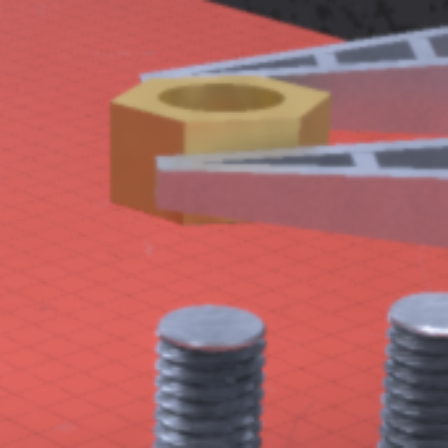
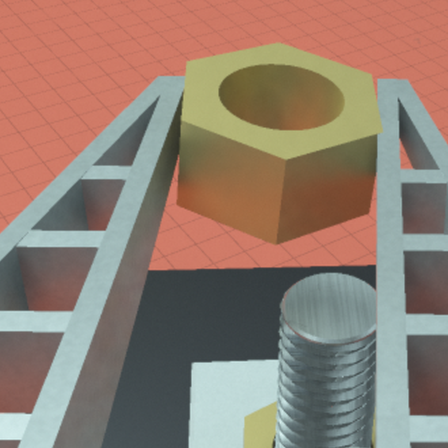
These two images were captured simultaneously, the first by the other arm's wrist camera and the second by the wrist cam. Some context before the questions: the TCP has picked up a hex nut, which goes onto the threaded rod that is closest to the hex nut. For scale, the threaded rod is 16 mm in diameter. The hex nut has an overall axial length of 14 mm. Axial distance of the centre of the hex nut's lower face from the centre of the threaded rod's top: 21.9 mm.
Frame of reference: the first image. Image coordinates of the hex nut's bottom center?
(218, 198)
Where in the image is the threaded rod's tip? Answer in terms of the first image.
(212, 323)
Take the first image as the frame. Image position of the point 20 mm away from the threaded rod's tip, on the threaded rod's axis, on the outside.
(217, 188)
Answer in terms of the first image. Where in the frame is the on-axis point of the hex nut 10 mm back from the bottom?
(220, 124)
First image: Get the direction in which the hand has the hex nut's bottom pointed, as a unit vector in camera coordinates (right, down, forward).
[0.01, 0.91, 0.42]
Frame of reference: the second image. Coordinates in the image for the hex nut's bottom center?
(272, 178)
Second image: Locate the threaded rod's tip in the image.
(333, 304)
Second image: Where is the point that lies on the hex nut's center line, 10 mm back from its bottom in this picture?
(279, 118)
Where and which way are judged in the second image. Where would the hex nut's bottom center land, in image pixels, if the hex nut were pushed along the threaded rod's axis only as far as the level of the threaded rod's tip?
(269, 297)
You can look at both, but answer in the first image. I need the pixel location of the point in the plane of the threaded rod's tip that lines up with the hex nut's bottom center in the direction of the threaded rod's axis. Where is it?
(212, 349)
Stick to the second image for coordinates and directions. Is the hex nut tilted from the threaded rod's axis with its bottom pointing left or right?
Left
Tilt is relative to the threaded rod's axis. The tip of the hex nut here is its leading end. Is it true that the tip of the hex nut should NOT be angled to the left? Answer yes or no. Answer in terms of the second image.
yes
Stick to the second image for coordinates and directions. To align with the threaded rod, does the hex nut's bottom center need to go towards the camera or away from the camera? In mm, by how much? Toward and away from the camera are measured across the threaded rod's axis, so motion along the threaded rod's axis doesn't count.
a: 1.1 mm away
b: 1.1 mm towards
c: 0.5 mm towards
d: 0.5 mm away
b
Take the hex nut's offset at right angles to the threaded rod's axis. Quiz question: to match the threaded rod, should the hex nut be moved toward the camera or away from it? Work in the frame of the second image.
Toward it
